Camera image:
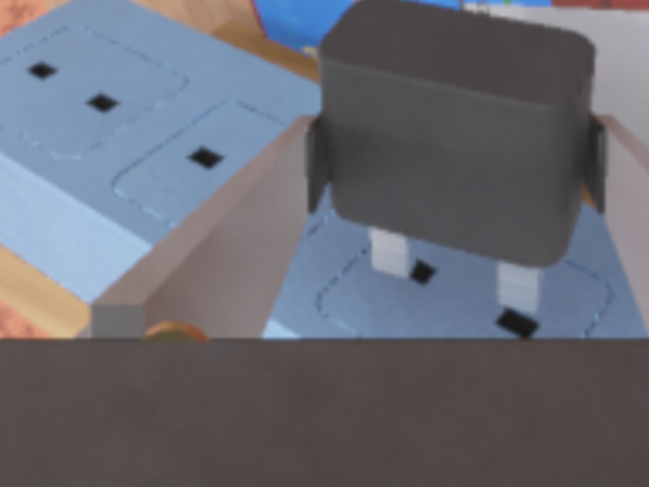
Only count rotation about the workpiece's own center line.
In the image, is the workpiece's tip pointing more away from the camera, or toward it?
Away
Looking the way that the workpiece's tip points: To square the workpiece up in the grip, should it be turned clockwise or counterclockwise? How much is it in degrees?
Counterclockwise, 19°
